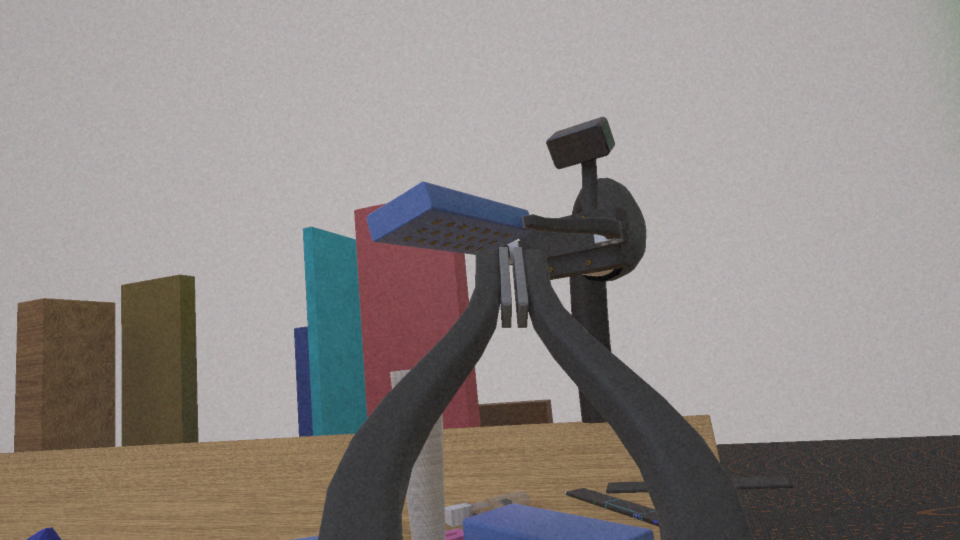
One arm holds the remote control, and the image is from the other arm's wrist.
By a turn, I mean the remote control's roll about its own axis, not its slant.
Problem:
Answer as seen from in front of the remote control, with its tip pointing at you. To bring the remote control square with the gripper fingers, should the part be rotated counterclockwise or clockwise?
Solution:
clockwise
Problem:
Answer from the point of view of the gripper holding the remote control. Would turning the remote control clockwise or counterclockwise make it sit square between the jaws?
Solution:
counterclockwise
